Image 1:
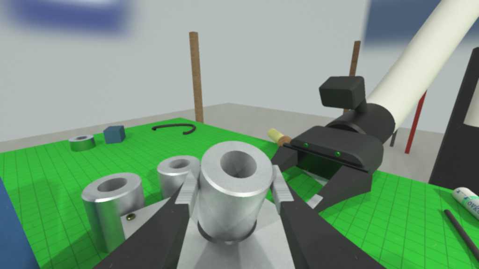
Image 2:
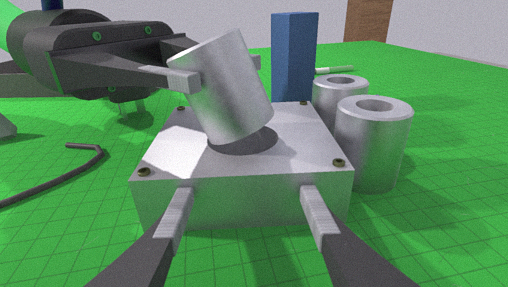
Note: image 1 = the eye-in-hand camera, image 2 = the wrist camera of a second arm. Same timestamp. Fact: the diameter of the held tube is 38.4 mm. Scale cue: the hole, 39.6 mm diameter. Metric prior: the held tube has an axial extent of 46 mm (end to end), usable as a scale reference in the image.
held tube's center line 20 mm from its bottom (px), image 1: [231, 193]
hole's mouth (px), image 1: [227, 220]
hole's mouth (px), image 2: [242, 137]

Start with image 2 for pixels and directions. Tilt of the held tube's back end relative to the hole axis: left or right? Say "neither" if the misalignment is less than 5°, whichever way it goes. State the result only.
left

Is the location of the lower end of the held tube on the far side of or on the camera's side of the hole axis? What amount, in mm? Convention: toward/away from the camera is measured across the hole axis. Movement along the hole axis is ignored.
0.1 mm to the far side
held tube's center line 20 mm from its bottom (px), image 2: [225, 92]
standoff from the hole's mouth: 7.3 mm
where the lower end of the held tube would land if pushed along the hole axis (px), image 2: [242, 137]
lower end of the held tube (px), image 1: [227, 211]
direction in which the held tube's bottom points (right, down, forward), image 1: [-0.17, 0.78, 0.60]
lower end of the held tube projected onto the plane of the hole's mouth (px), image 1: [227, 220]

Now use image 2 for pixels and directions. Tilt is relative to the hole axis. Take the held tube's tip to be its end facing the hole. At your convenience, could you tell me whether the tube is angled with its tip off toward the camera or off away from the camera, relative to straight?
Toward

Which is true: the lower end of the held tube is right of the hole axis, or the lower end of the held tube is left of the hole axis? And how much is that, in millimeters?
0.2 mm left
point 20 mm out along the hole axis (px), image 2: [240, 103]
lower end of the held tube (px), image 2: [241, 125]
